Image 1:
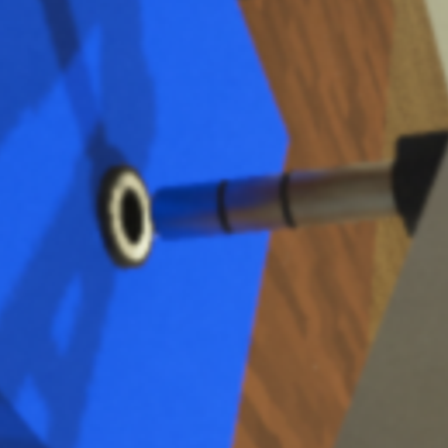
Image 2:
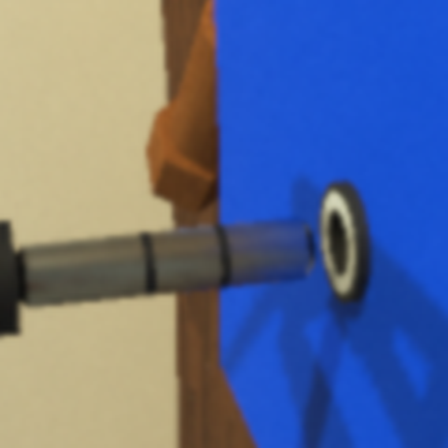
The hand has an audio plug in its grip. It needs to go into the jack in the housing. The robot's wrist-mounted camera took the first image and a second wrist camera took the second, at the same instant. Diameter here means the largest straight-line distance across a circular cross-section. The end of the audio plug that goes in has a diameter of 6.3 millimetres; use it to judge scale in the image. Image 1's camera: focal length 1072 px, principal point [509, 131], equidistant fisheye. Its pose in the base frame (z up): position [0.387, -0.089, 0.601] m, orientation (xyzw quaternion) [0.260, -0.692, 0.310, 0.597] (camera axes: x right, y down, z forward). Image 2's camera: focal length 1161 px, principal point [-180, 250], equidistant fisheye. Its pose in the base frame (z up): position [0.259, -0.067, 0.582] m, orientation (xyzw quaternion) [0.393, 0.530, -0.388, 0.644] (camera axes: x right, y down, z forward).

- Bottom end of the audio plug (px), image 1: [156, 215]
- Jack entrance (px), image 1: [131, 216]
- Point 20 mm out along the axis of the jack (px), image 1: [291, 198]
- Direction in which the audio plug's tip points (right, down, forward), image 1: [-0.99, 0.12, 0.10]
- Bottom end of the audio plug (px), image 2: [308, 247]
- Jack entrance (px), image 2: [338, 242]
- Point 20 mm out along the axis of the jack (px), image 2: [147, 262]
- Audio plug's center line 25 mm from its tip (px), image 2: [65, 272]
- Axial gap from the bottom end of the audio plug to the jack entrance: 3.3 mm
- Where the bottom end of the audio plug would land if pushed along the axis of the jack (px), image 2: [339, 244]
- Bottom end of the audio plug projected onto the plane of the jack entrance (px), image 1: [131, 217]
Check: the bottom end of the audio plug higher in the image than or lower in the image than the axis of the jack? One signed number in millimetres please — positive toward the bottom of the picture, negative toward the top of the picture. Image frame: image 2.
0.2
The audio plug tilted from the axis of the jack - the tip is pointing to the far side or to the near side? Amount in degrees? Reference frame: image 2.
Near side, 0.1°
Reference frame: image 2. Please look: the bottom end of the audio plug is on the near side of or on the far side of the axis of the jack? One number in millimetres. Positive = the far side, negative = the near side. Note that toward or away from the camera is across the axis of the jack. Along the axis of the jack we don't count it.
-0.3
